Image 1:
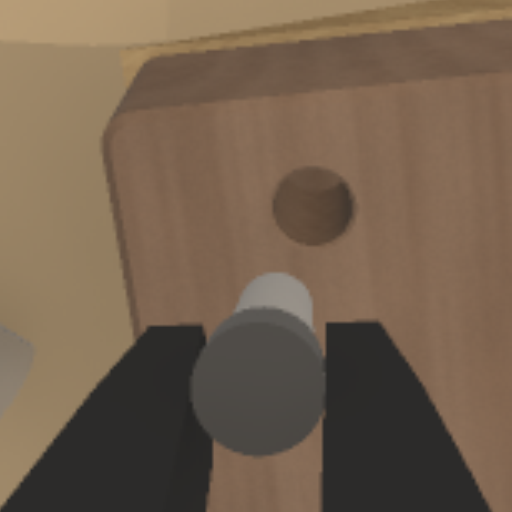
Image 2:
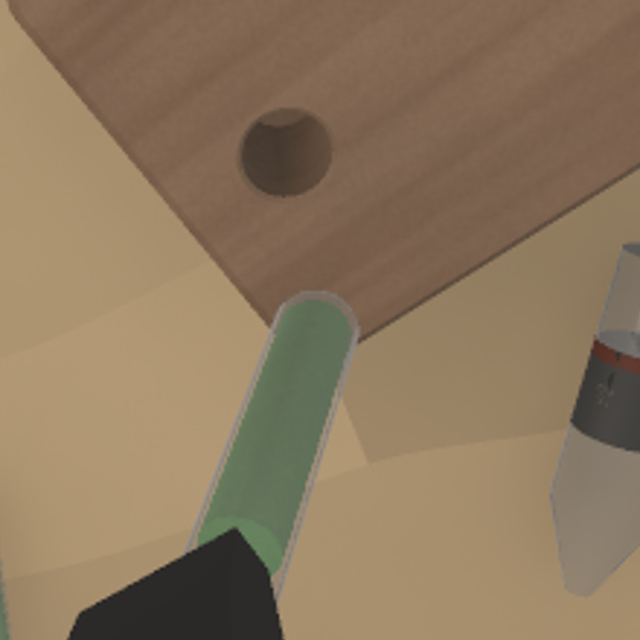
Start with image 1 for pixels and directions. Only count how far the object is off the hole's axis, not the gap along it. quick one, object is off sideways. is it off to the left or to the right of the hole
to the left

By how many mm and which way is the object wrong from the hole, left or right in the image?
4 mm left

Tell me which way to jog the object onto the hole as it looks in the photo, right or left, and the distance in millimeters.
Right, 4 millimeters

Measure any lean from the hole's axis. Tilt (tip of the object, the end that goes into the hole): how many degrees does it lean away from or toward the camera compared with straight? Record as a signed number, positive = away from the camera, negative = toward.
16°
